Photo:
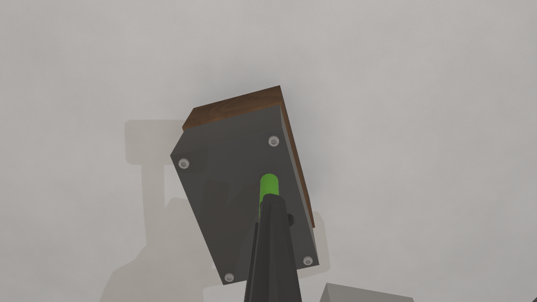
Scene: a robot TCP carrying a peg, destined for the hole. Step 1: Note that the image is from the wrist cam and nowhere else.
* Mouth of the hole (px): (286, 220)
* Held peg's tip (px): (269, 181)
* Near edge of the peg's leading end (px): (268, 173)
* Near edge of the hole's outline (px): (286, 213)
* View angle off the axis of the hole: 34 degrees
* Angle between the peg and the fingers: 0 degrees
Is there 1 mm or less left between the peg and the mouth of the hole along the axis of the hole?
No
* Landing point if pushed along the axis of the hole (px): (269, 177)
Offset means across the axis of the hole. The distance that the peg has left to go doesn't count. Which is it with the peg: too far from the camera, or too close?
Too close to the camera, 26.2 mm.
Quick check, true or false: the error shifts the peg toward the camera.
True
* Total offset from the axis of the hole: 27.4 mm
